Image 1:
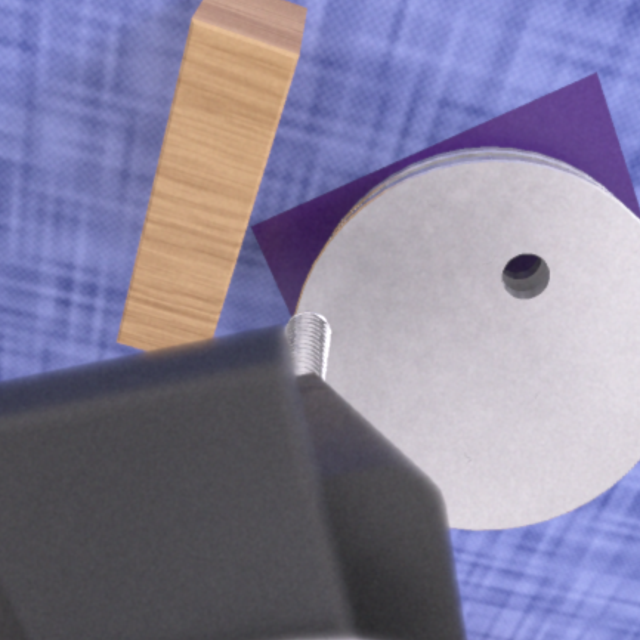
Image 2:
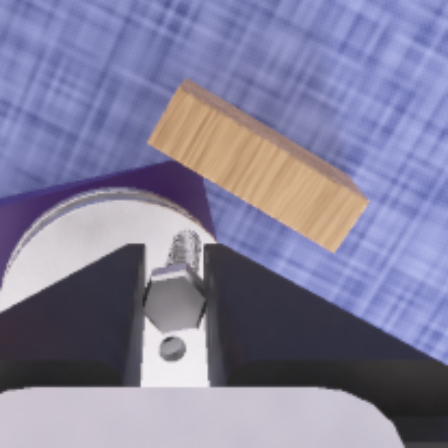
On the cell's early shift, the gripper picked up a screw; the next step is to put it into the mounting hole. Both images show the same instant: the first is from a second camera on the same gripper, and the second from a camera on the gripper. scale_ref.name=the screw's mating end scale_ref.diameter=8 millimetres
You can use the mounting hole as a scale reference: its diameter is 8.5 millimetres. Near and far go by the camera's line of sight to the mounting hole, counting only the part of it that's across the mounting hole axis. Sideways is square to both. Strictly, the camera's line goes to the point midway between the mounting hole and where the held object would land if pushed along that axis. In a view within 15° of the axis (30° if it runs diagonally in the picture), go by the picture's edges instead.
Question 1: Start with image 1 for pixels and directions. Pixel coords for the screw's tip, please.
(308, 330)
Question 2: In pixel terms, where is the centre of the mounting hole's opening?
(525, 276)
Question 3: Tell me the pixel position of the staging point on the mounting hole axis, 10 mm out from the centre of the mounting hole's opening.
(530, 289)
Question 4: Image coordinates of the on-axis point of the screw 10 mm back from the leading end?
(302, 361)
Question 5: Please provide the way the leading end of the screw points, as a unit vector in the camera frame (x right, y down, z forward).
[0.11, -0.60, 0.79]
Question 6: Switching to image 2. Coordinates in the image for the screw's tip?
(187, 243)
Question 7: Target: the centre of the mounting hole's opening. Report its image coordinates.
(172, 349)
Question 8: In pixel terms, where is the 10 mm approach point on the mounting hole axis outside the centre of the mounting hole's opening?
(178, 363)
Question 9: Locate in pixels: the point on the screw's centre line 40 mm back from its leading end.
(176, 292)
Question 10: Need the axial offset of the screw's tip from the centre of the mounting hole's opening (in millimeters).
18.7 mm
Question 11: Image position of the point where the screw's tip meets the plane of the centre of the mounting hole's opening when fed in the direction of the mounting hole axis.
(175, 227)
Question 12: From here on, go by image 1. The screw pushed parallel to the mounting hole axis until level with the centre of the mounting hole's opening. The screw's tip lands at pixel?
(322, 303)
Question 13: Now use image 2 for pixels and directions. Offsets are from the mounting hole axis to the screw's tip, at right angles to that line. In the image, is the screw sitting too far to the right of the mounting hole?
Yes
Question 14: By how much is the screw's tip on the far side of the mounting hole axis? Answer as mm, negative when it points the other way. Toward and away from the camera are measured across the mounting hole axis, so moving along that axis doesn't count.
-33.3
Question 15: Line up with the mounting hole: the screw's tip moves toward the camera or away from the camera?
Away
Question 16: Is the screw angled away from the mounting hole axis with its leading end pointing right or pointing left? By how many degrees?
Right, 12.4 degrees
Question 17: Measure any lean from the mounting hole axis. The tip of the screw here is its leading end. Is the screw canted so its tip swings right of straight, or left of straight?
Right
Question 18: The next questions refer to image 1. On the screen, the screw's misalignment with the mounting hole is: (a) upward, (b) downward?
(b) downward
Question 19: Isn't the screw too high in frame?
No
